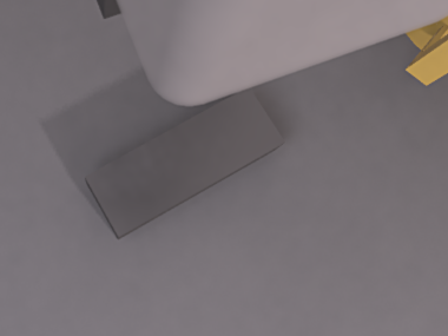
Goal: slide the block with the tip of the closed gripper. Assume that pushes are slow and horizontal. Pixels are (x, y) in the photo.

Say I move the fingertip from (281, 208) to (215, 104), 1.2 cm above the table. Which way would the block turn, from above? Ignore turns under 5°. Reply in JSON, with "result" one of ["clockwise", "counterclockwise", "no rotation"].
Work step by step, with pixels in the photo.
In the photo, it goes mostly up.
The center of mass is at (183, 163).
The push's line passes right of the center of mass.
Pushing up, right of the center of mass, turns it counterclockwise.
Answer: {"result": "counterclockwise"}
